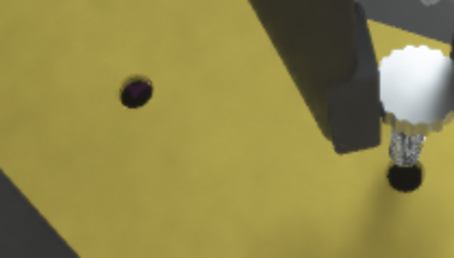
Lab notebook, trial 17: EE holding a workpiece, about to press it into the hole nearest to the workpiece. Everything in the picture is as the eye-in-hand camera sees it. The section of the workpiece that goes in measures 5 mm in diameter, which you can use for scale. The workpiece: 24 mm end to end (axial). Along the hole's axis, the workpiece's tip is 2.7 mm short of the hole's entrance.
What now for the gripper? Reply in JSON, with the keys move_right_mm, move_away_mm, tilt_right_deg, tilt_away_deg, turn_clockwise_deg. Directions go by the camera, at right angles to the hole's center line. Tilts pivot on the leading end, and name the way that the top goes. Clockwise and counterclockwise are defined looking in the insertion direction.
{"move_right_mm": 0.6, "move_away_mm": -2.6, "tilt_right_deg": -2, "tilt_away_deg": -3, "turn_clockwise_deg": 0}
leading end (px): [404, 153]
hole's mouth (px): [405, 174]
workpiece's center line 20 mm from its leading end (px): [416, 97]
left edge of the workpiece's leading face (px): [388, 150]
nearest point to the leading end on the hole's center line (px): [406, 169]
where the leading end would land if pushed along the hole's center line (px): [403, 158]
